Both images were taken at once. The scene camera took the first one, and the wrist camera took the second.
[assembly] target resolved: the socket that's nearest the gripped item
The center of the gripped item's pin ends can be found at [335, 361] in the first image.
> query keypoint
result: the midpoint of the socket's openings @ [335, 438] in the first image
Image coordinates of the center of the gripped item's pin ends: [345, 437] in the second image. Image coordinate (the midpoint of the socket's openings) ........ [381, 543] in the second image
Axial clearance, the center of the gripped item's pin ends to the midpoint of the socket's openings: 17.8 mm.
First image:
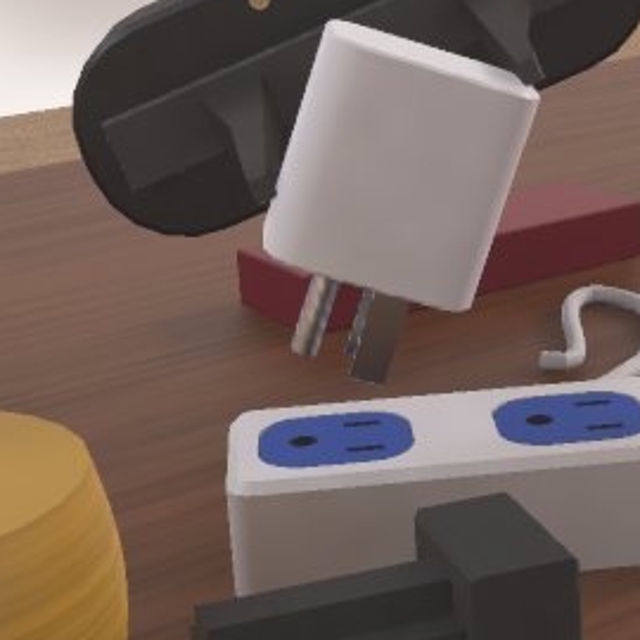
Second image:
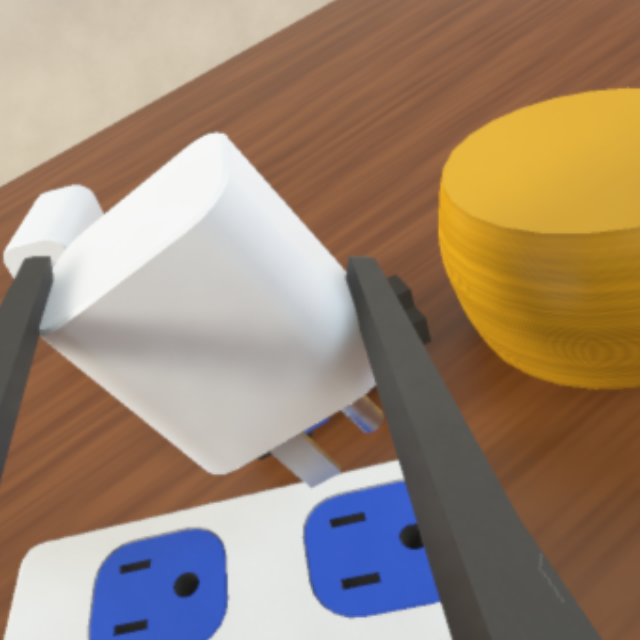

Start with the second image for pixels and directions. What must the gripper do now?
Swing the gripped item's rear end 21 degrees to the right and 2 degrees nearer to the camera, pivoting on its tip. Move the gripped item 10.0 mm nearer to the camera. Then push it straight in.
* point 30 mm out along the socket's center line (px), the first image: [323, 279]
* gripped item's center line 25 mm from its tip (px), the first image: [377, 228]
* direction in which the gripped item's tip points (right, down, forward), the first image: [-0.31, 0.94, 0.18]
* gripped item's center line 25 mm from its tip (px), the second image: [259, 355]
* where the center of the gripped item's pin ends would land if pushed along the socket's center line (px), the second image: [366, 499]
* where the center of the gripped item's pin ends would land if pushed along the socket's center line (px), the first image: [342, 457]
